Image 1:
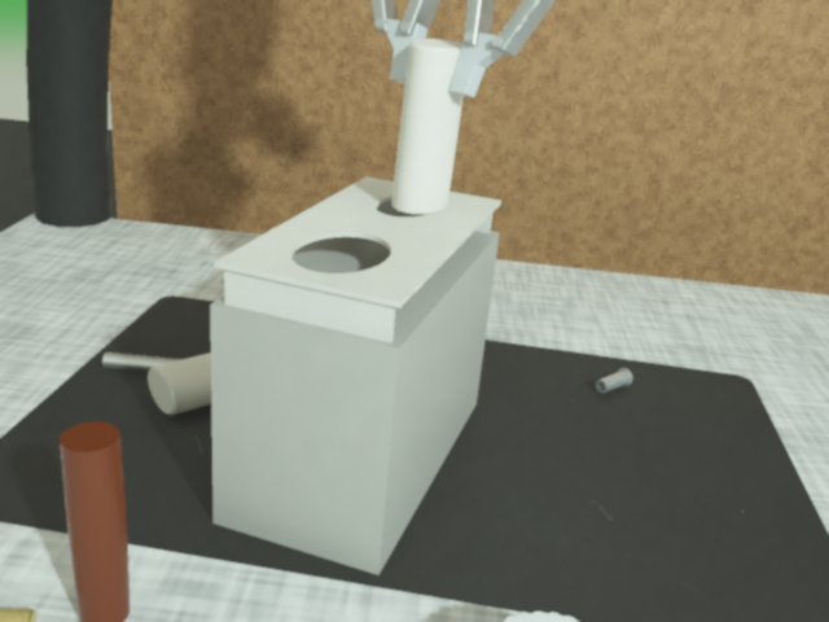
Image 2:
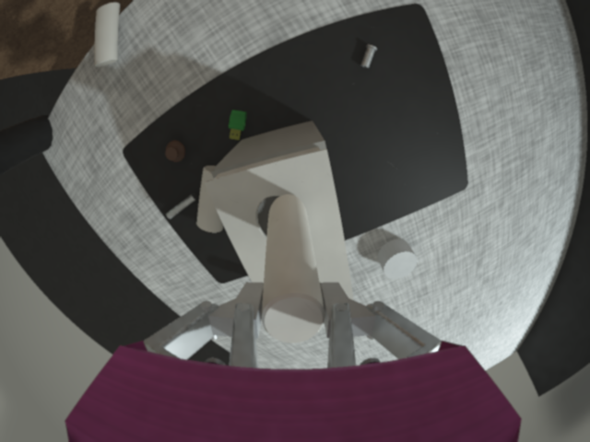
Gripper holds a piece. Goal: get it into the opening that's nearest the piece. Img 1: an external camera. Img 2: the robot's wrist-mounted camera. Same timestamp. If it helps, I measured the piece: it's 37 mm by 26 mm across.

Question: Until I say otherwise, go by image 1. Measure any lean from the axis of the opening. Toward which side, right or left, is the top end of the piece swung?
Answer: right
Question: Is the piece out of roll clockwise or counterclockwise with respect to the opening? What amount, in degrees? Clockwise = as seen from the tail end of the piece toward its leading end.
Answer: 15.0° clockwise
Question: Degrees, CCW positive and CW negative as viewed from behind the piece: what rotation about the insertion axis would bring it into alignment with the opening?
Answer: 15.0°
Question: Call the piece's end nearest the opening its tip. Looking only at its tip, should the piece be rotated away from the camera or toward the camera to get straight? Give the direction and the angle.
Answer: Toward the camera, 2.0°
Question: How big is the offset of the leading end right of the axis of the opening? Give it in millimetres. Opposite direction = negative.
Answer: 7.4
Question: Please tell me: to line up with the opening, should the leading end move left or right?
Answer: Left
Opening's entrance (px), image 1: (405, 205)
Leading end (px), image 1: (419, 205)
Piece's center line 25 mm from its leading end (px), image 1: (425, 159)
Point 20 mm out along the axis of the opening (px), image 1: (408, 168)
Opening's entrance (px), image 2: (279, 222)
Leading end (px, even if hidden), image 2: (287, 218)
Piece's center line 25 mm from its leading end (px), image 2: (288, 239)
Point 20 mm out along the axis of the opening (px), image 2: (277, 239)
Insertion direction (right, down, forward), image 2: [-0.01, -0.50, 0.86]
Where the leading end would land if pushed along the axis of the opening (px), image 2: (287, 217)
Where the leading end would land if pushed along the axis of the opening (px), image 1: (419, 206)
